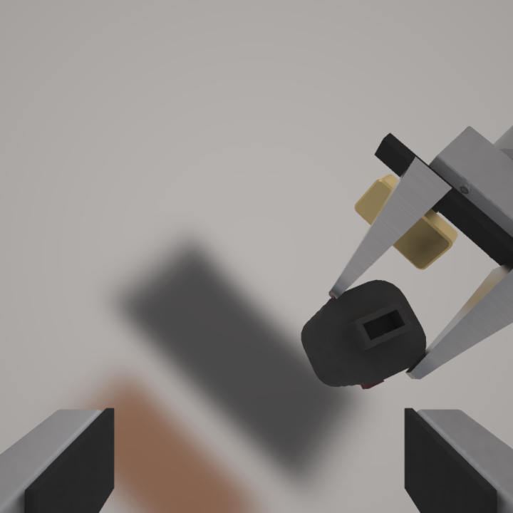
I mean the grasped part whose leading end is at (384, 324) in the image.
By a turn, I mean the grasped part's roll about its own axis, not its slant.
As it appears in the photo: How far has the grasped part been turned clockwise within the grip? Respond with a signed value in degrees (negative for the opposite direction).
20
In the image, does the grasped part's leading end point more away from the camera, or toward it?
Toward
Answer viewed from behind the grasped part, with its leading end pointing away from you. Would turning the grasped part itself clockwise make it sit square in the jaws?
Yes
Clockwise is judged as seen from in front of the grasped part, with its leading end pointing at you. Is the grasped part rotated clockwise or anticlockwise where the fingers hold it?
Clockwise
